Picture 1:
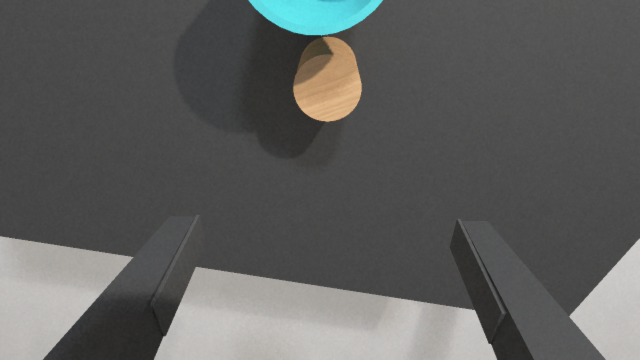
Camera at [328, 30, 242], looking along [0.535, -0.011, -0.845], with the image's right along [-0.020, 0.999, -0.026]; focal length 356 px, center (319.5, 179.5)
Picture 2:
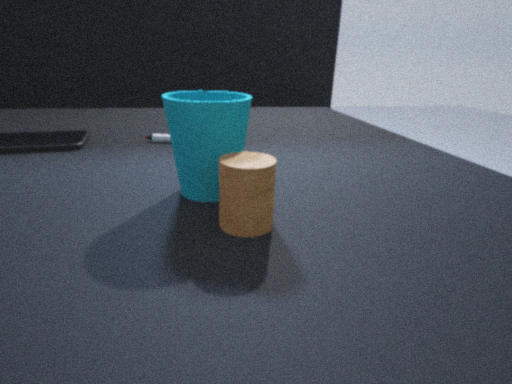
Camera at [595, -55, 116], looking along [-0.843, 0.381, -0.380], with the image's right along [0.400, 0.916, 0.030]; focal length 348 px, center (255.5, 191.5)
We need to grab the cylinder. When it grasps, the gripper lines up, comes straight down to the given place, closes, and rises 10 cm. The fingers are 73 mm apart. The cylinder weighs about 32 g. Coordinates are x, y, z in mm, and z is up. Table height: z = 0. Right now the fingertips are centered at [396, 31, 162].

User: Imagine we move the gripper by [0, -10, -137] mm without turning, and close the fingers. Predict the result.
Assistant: It's held firmly, and lifts cleanly.

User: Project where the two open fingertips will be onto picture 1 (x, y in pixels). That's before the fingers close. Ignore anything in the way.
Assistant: [253, 84] and [371, 85]

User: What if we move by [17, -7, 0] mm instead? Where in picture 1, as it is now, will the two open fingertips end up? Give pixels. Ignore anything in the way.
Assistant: [189, 269] and [418, 273]

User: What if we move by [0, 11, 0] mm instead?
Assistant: [238, 230] and [489, 234]

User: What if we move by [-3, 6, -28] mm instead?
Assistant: [241, 171] and [447, 174]

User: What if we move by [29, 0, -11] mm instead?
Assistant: [224, 269] and [426, 273]
